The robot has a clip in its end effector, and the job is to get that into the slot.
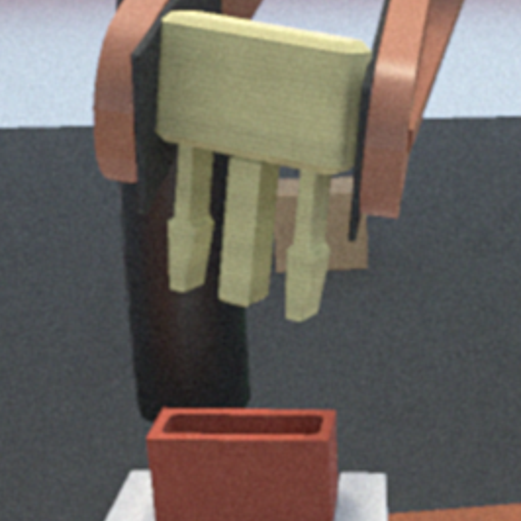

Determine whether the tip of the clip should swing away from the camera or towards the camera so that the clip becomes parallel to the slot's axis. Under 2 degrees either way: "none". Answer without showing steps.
none

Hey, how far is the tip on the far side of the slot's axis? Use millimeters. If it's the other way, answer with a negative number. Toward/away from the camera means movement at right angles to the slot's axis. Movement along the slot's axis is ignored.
-8

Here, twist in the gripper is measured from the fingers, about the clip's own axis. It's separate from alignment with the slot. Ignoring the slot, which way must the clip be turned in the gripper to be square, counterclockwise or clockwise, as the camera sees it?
It must be turned counterclockwise in the gripper.

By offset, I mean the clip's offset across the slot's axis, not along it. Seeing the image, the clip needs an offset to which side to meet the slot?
The left

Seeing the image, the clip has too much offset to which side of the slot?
The right

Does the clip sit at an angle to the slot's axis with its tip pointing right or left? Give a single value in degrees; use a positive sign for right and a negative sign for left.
-8

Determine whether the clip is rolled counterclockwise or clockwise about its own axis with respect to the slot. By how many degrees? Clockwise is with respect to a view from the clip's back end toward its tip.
19 degrees clockwise
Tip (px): (243, 300)
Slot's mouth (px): (243, 424)
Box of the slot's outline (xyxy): [163, 413, 322, 435]
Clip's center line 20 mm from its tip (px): (257, 132)
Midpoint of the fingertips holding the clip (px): (248, 154)
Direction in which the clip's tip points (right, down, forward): [-0.14, 0.95, 0.29]
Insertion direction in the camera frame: [-0.01, 0.94, 0.34]
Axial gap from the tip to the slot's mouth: 20 mm
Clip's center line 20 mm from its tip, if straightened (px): (233, 132)
